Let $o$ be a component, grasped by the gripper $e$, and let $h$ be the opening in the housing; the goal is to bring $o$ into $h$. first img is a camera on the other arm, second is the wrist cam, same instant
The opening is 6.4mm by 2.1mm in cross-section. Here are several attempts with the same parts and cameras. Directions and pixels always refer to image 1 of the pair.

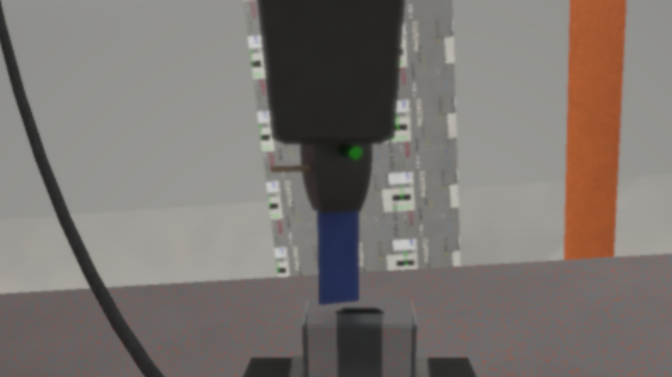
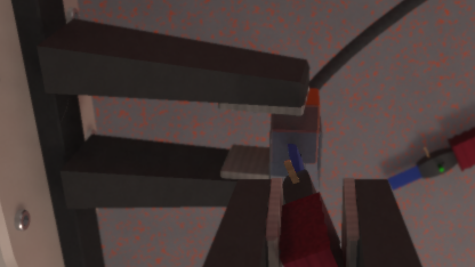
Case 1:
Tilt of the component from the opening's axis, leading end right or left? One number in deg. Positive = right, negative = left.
0
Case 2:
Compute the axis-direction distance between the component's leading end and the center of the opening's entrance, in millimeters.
1.3 mm

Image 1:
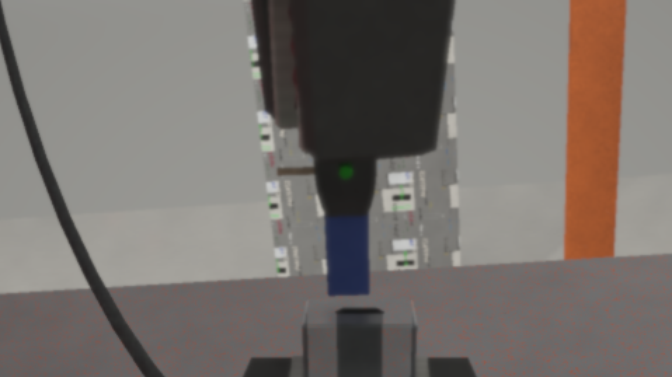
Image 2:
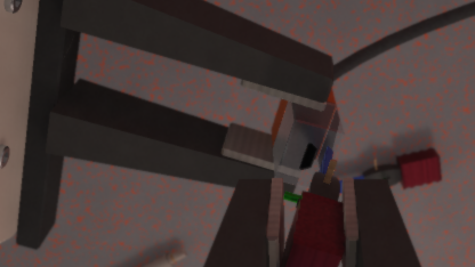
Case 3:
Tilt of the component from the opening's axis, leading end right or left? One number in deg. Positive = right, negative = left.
1
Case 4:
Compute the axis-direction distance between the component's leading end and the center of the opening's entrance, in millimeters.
1.4 mm

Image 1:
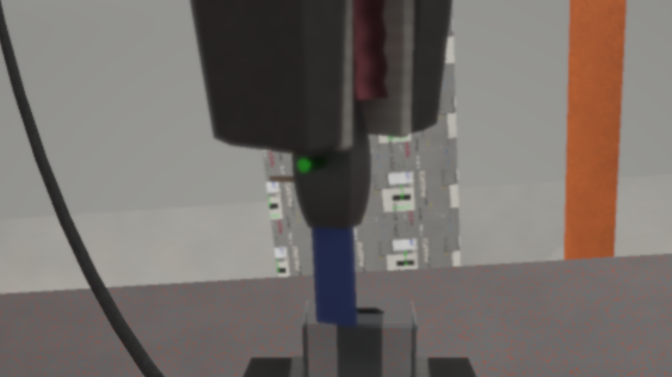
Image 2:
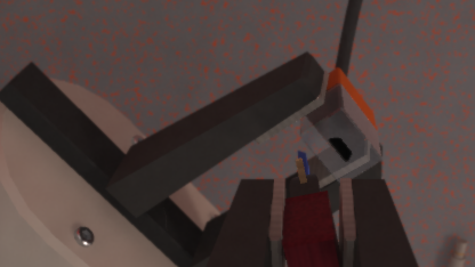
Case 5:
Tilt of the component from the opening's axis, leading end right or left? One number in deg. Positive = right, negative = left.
2
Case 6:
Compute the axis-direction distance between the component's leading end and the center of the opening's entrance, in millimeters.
1.2 mm

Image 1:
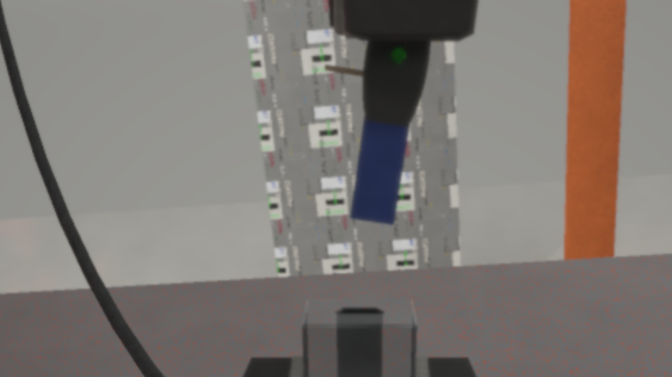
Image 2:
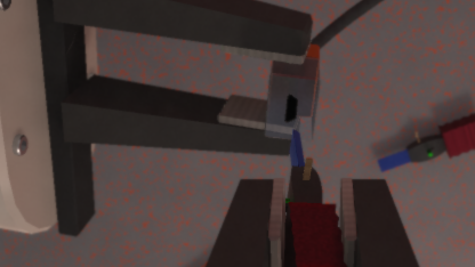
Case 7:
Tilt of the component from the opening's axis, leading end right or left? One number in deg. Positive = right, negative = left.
-8
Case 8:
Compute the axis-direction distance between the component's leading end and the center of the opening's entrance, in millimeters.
12.3 mm

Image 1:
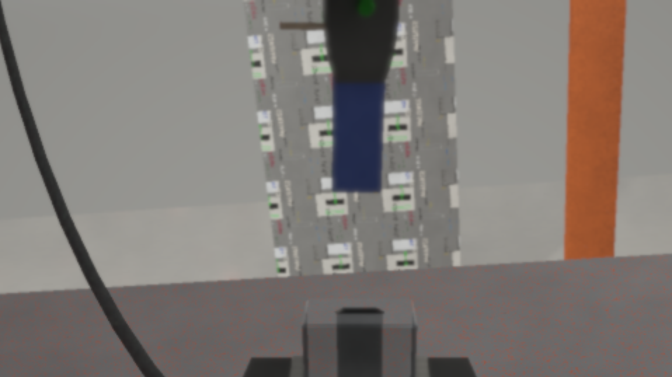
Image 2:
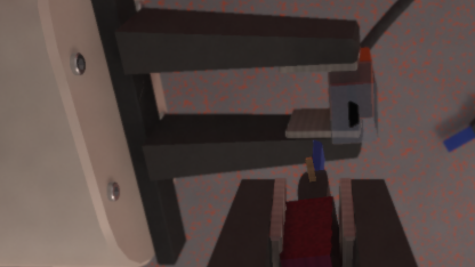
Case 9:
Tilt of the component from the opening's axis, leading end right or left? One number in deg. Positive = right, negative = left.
-1
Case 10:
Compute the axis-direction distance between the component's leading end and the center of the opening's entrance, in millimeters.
18.3 mm

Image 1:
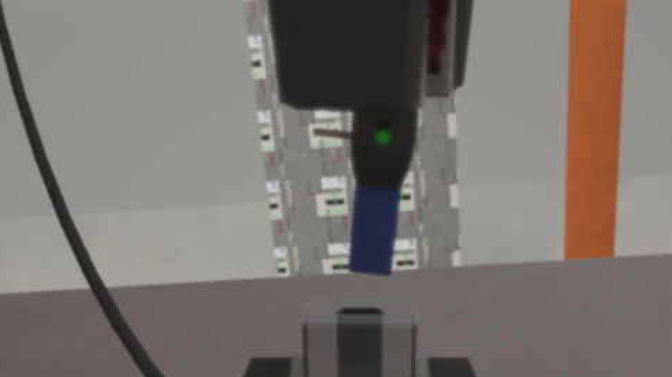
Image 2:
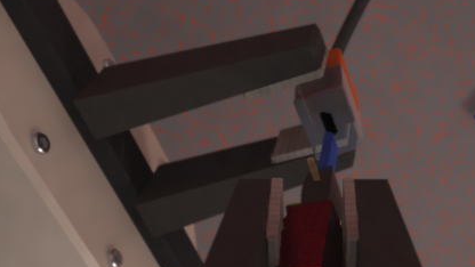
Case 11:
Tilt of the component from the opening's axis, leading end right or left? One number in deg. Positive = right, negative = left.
-5
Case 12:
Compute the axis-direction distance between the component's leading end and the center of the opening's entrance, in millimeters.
5.6 mm
